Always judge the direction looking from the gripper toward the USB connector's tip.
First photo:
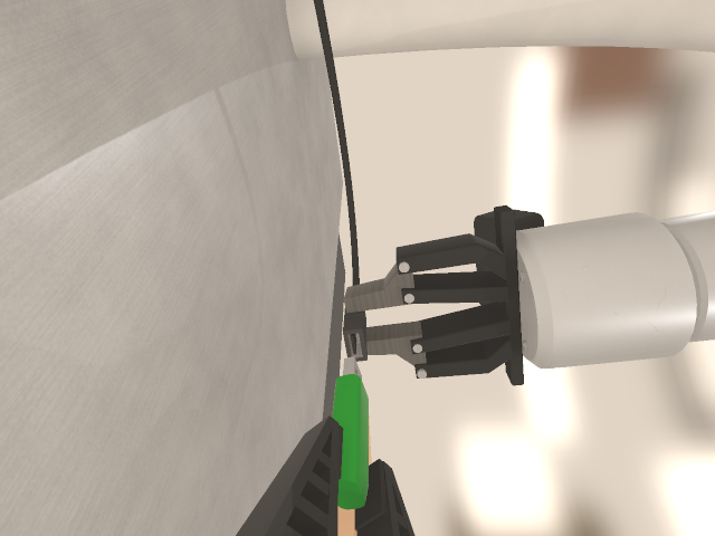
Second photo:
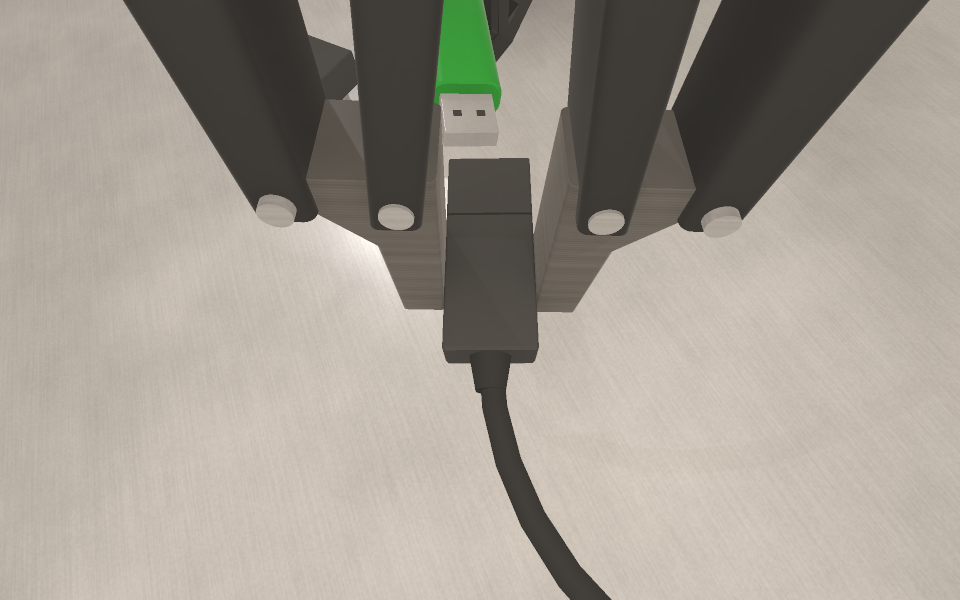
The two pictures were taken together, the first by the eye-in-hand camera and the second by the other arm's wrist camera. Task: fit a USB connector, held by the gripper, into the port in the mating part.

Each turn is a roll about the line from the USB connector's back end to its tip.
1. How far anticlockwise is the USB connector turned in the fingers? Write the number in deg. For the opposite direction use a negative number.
-26.7
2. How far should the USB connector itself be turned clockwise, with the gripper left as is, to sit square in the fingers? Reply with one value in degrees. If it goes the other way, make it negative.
-26.7
